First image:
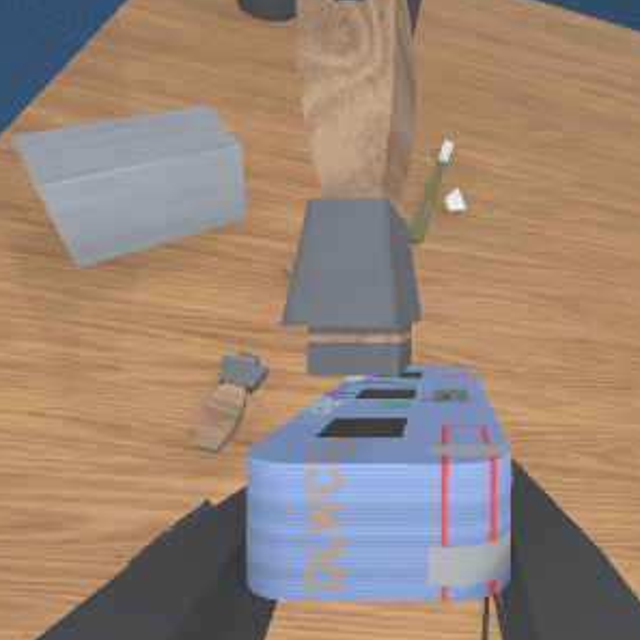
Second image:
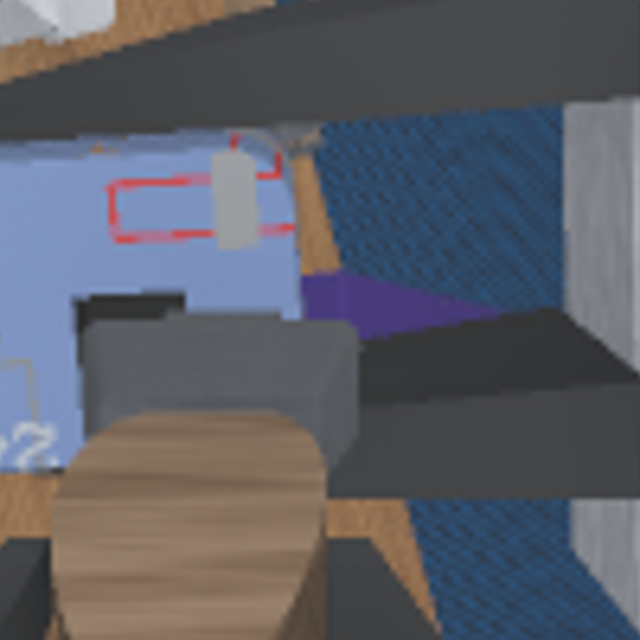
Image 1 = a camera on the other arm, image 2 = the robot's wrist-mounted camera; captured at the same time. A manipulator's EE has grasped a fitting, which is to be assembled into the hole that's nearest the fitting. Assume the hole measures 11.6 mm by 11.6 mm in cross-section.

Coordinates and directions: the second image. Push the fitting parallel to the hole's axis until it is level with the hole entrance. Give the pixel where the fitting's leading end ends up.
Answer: [229, 329]
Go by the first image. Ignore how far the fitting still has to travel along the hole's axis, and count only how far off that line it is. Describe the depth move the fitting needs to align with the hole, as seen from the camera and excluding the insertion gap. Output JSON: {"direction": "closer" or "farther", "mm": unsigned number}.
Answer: {"direction": "farther", "mm": 10.4}
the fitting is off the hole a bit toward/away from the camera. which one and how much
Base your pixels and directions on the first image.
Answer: toward, 10.4 mm
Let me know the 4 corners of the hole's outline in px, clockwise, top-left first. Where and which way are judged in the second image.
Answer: [73, 298], [183, 292], [192, 395], [83, 402]
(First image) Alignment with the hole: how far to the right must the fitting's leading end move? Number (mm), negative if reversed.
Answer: 0.3
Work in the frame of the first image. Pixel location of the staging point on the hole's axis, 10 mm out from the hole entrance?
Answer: [365, 361]
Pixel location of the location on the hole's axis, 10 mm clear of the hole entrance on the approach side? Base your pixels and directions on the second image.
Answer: [121, 381]
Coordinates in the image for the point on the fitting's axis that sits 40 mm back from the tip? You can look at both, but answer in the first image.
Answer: [364, 63]
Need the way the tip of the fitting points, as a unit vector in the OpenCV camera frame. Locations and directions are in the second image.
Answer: [-0.02, -0.22, 0.98]
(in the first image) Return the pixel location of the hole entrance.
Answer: [365, 427]
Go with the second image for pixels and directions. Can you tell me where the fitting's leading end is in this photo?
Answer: [224, 362]
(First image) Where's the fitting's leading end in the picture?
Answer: [363, 370]
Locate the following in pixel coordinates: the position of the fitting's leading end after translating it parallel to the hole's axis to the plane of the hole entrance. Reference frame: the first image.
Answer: [363, 445]
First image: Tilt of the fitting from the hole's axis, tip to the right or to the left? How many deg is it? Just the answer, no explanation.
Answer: 0°
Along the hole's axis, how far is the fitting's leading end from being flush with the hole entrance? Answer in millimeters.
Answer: 9.9 mm
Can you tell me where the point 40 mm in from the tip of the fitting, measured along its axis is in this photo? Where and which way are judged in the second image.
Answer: [193, 555]
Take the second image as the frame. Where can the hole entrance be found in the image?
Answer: [133, 347]
